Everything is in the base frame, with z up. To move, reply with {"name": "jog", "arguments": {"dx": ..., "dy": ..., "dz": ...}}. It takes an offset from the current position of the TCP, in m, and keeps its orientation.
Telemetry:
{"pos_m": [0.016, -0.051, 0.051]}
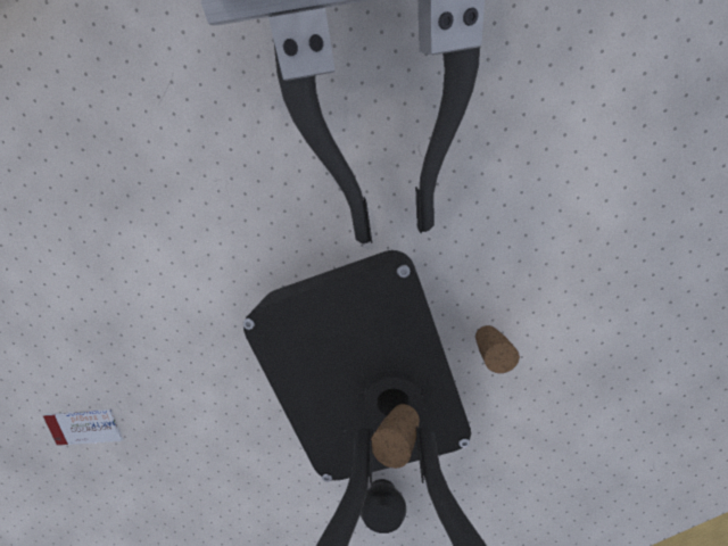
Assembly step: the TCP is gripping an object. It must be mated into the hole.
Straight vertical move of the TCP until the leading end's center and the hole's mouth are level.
{"name": "jog", "arguments": {"dx": 0.000, "dy": 0.000, "dz": -0.007}}
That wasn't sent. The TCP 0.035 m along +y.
{"name": "jog", "arguments": {"dx": 0.000, "dy": 0.035, "dz": 0.000}}
